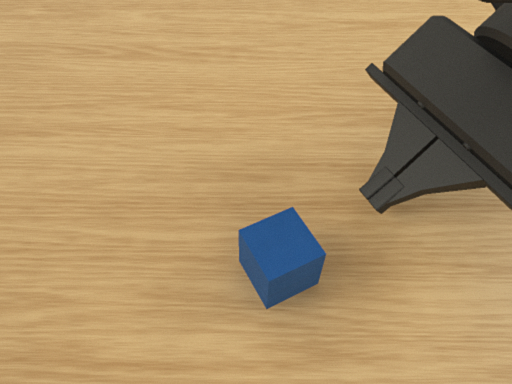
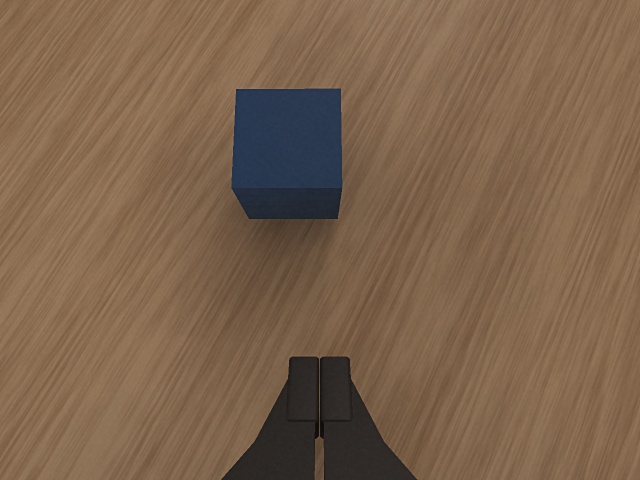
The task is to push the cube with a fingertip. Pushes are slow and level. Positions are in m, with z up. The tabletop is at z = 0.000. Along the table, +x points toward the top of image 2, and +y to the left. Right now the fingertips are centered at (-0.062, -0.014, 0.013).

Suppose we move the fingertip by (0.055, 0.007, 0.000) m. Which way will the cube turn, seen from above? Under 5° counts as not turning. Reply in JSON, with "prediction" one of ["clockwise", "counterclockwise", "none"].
{"prediction": "none"}

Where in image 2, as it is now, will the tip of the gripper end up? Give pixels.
(297, 189)

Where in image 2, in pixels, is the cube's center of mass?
(291, 159)

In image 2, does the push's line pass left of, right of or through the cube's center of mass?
Through it
